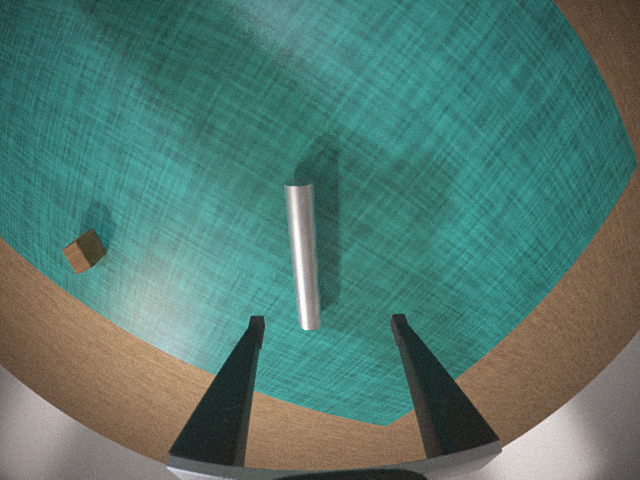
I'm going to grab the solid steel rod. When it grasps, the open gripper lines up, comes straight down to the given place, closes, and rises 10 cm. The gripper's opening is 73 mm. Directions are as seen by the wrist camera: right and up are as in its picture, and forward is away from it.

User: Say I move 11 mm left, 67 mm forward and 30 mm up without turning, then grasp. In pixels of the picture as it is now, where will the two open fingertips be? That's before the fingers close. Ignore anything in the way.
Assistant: (265, 260) and (357, 260)

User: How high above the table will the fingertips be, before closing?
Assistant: 10 mm

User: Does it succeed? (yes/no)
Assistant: yes
